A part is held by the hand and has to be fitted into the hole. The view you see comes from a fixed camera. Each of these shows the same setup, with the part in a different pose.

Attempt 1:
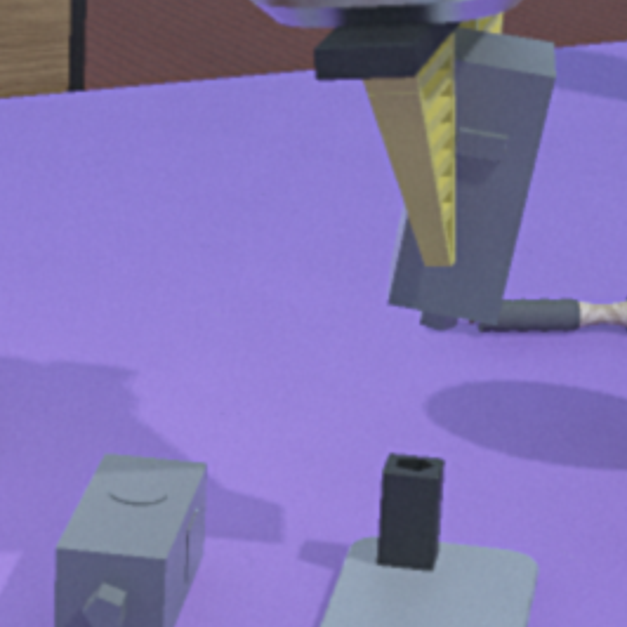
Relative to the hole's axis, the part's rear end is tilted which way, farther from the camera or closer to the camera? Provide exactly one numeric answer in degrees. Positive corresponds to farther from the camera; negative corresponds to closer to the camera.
-5
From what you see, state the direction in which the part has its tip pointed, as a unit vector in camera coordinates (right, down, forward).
[-0.11, 0.90, 0.43]
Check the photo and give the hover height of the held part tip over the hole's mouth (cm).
2.88

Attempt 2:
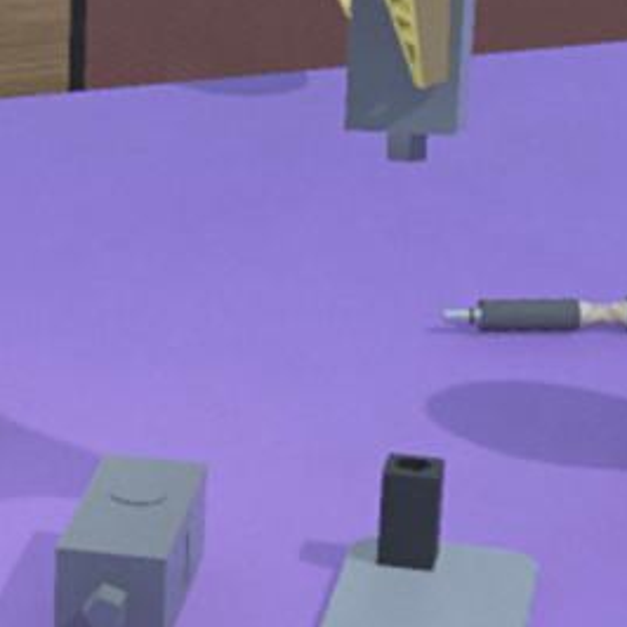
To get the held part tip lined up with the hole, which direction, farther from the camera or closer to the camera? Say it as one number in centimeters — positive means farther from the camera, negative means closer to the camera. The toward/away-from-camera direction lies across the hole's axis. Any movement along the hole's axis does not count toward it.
-0.01
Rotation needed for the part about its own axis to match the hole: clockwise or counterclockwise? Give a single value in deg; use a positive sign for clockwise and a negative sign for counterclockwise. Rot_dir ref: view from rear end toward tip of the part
0
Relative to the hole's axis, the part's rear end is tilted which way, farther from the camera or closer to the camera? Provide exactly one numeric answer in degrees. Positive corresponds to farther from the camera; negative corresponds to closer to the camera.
9
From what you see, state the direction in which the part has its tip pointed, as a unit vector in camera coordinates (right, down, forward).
[-0.02, 0.98, 0.17]
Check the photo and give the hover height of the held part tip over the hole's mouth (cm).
6.04

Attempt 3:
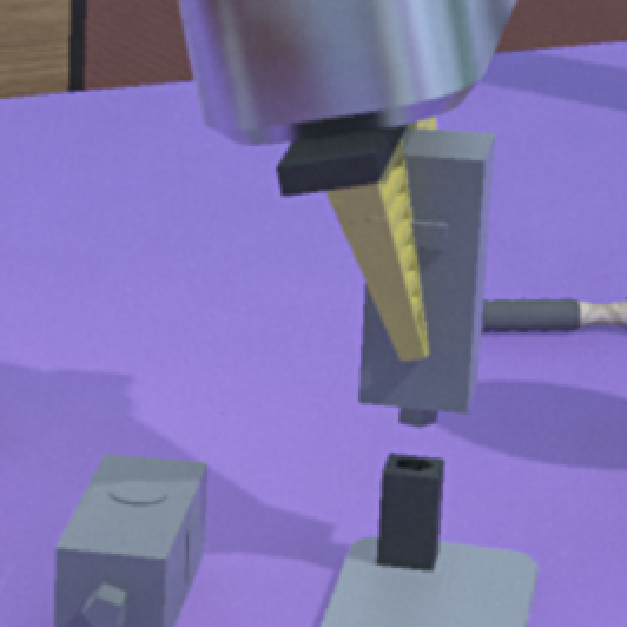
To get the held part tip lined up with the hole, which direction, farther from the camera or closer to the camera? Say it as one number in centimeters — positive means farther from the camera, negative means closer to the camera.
0.00
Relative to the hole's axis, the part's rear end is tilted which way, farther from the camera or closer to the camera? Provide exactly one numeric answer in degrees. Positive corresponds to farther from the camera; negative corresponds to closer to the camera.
0
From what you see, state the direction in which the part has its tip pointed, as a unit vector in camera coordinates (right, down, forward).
[0.01, 0.95, 0.32]
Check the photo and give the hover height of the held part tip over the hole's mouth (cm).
0.89

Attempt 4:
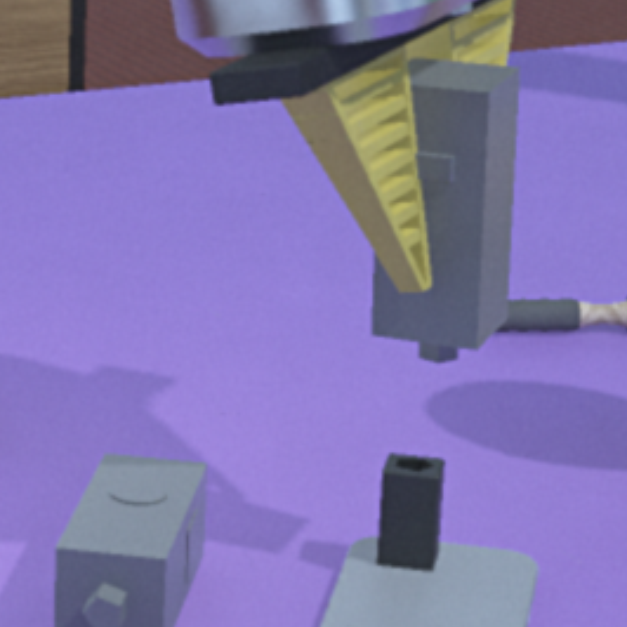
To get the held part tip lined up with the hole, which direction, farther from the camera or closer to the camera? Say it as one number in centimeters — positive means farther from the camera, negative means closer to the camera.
0.14
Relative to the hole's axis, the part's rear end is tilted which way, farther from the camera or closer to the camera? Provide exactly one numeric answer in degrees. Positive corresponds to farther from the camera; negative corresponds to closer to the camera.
-1
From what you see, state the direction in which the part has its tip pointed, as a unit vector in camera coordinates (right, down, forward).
[0.04, 0.94, 0.33]
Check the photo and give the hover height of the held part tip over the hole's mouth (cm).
2.26

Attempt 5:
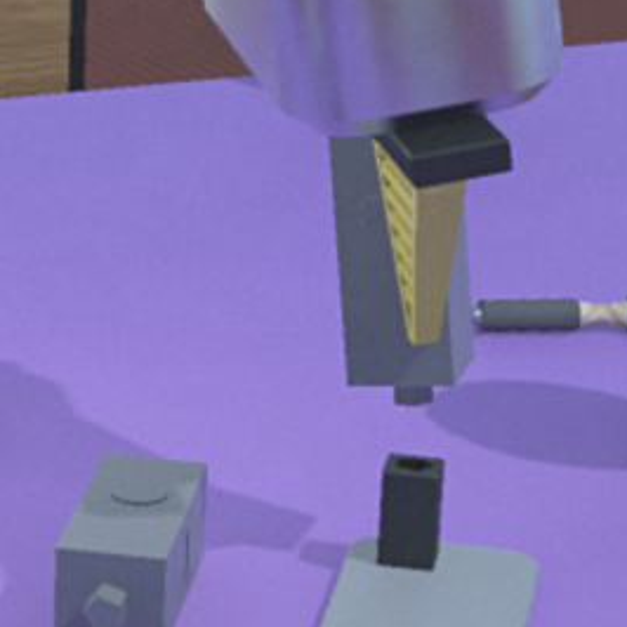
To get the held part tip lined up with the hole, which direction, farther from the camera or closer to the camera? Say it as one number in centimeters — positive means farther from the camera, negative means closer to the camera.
-0.25
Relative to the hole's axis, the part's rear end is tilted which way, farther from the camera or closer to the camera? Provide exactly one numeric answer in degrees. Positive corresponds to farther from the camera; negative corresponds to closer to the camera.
3
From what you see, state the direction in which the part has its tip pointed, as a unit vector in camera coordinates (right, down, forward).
[0.12, 0.96, 0.24]
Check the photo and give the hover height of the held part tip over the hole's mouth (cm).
1.18

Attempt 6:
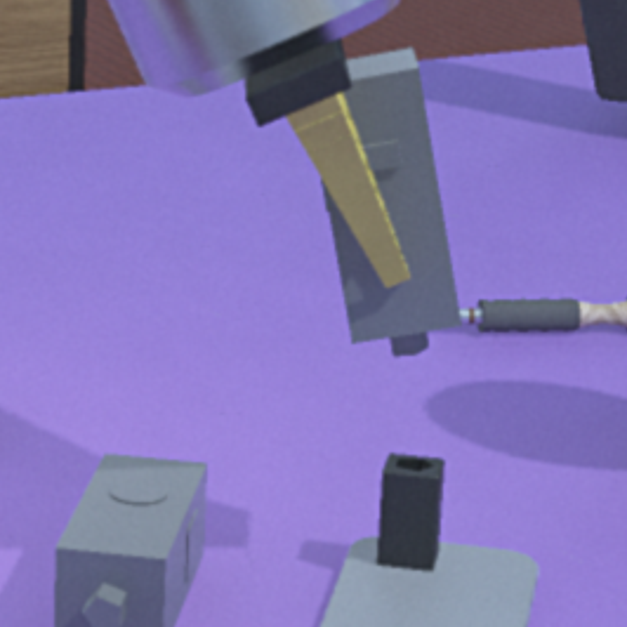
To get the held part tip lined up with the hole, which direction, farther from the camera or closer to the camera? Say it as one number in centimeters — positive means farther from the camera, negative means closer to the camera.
0.47
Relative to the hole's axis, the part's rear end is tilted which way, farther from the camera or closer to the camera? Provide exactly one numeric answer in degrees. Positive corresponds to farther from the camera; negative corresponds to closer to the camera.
2
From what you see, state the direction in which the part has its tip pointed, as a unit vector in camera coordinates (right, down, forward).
[0.22, 0.95, 0.23]
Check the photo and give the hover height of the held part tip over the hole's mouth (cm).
2.45

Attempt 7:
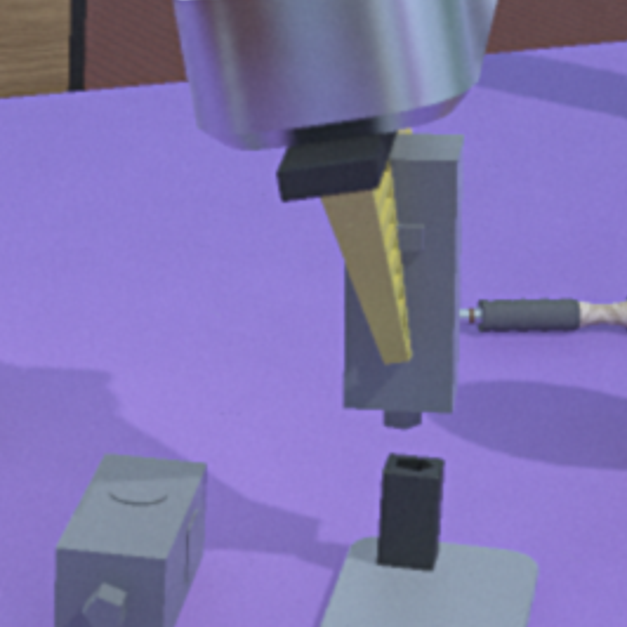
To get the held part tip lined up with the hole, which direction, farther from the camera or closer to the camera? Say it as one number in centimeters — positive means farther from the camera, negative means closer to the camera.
-0.19
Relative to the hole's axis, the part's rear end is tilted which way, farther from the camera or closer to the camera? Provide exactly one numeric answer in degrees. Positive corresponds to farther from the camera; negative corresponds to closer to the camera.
0
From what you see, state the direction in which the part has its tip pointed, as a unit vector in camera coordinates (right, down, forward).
[0.05, 0.95, 0.31]
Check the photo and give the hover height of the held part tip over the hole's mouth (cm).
0.74

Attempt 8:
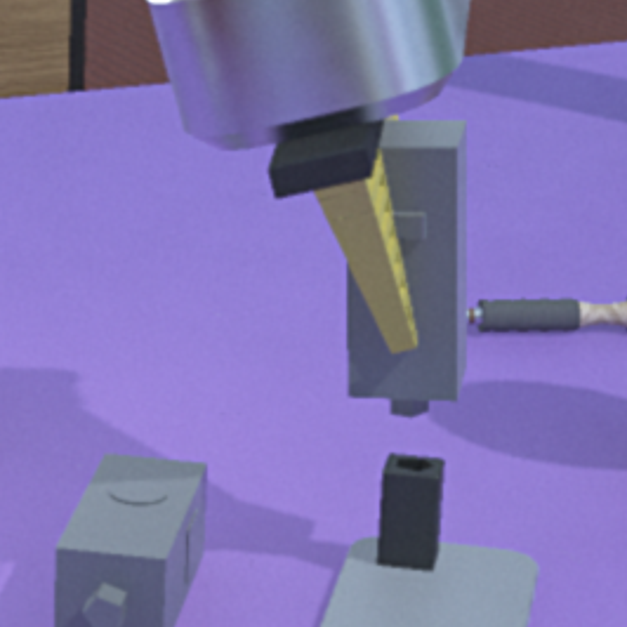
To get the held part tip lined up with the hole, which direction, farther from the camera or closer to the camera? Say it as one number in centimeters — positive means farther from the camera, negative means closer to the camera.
-0.02
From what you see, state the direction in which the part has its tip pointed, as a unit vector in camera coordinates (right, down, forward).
[0.07, 0.95, 0.31]
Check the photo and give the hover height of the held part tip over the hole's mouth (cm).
1.06
